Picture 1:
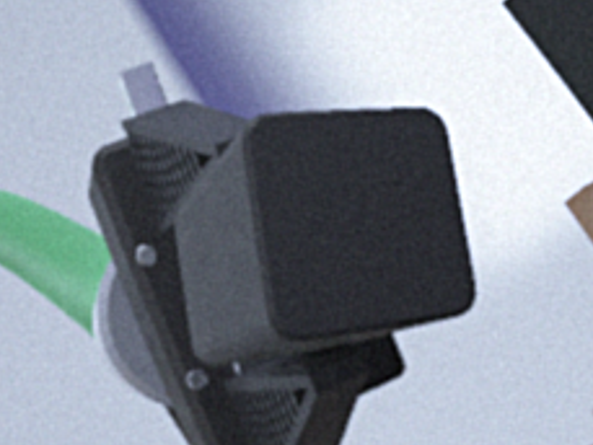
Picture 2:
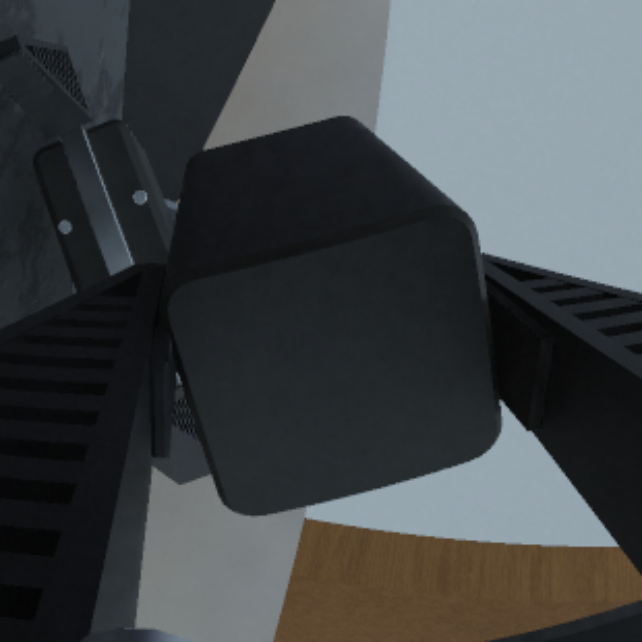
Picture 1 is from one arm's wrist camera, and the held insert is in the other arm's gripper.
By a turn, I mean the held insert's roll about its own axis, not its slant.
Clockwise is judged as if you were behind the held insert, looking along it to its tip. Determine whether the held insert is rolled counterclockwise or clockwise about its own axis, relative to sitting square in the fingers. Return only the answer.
counterclockwise
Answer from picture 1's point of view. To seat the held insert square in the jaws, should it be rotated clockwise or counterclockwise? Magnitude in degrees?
14° counterclockwise
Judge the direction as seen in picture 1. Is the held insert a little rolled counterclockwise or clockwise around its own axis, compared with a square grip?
clockwise
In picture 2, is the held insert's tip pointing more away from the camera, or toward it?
away
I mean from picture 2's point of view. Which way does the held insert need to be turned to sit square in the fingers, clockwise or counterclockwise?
clockwise
